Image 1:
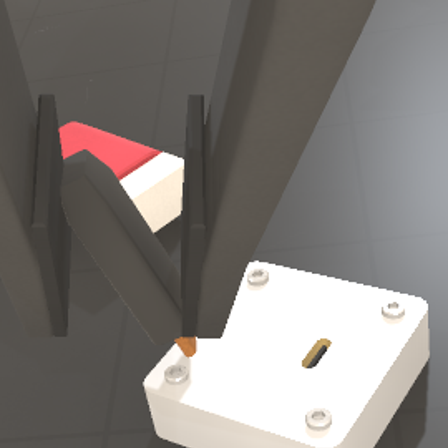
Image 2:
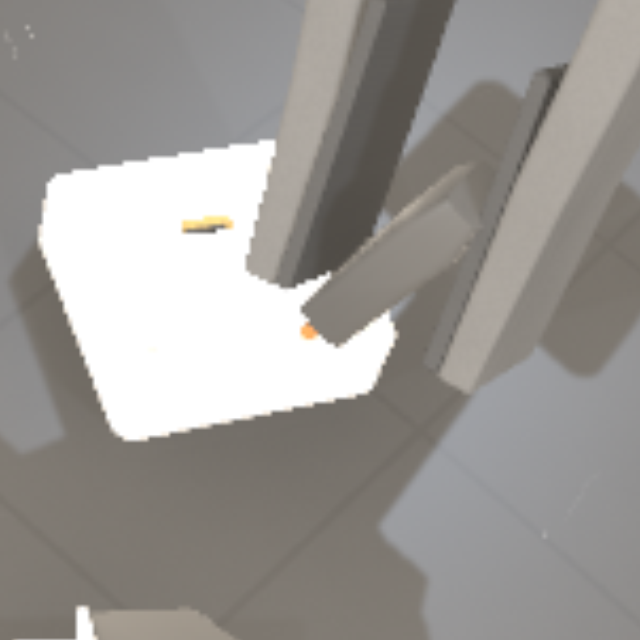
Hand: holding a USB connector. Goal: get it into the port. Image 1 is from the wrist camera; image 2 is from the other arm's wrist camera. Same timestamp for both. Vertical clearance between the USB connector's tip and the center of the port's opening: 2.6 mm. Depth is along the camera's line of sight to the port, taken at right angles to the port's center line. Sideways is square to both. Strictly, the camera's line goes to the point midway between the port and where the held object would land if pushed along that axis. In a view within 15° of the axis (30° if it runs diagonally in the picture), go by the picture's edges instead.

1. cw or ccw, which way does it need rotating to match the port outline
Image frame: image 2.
cw

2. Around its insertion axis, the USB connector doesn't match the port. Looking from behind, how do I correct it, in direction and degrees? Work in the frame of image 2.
Clockwise by 34°

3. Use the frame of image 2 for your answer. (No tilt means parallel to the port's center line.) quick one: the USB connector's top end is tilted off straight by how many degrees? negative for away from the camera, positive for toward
+7°

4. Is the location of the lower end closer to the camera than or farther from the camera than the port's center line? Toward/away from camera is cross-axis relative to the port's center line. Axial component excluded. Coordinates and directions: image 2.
closer

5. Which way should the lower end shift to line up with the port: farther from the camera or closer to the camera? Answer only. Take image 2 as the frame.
farther
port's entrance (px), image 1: (316, 353)
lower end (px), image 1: (190, 343)
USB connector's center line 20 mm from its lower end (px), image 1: (139, 268)
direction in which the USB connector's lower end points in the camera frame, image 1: [0.49, 0.71, 0.51]
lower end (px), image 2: (318, 322)
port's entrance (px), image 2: (207, 225)
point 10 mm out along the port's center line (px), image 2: (219, 182)
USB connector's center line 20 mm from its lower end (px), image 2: (387, 267)
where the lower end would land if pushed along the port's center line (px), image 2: (314, 332)
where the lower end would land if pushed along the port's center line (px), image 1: (193, 353)
